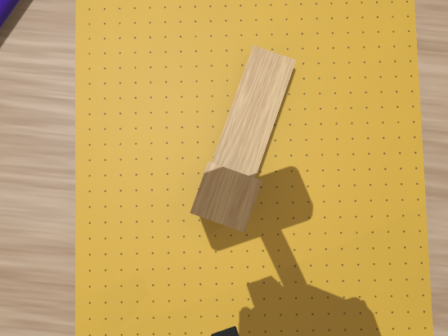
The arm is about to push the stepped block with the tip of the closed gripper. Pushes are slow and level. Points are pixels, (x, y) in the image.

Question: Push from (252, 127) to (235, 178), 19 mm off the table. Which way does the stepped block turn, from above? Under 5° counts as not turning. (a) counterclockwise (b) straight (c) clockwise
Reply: b
